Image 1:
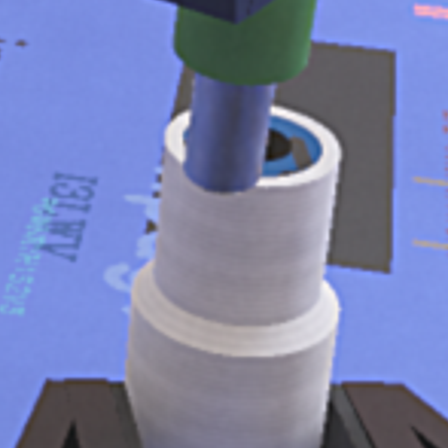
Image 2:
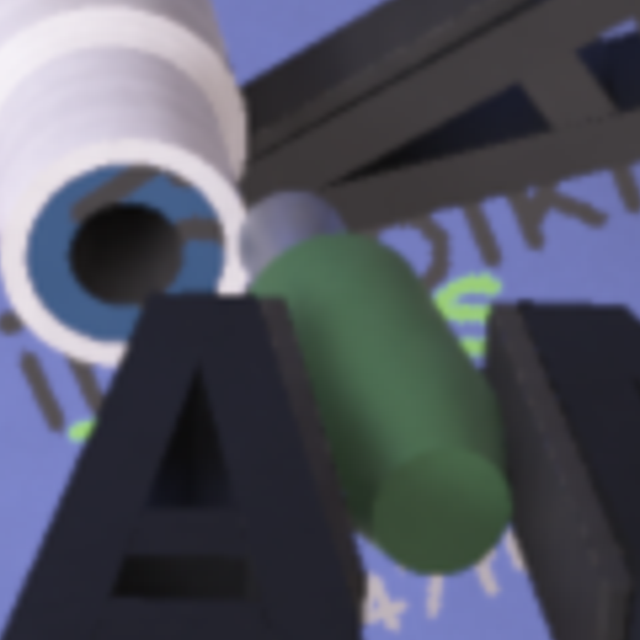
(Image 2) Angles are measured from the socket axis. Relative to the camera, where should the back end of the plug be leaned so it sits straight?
Away from the camera
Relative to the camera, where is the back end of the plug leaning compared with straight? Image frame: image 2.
Toward the camera
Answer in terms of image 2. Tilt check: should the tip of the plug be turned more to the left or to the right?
right
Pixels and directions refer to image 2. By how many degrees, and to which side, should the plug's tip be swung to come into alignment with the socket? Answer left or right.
5 degrees, right
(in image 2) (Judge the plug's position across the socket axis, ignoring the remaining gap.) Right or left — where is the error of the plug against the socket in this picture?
Right
